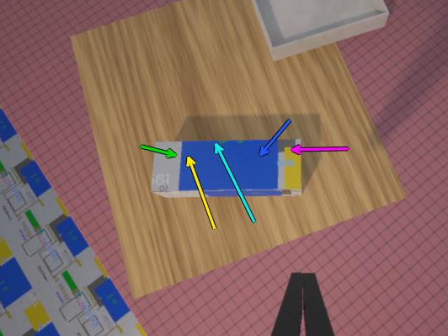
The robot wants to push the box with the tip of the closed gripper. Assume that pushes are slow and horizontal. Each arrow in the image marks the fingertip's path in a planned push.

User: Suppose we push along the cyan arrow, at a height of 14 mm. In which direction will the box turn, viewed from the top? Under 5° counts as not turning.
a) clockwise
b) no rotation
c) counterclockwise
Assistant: b

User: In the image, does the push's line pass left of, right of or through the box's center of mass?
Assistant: Through it

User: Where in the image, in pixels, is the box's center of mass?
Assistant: (230, 169)

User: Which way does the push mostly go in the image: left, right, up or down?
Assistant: up

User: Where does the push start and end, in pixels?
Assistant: From (253, 221) to (216, 144)
